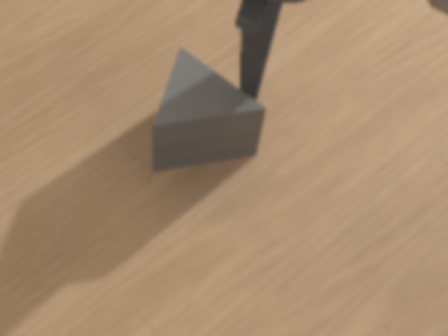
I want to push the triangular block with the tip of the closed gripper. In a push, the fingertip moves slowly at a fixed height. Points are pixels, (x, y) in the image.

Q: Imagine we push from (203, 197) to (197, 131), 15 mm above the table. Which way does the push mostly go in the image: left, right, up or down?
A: up

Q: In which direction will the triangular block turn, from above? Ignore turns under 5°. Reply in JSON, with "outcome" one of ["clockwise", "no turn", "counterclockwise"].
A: {"outcome": "no turn"}
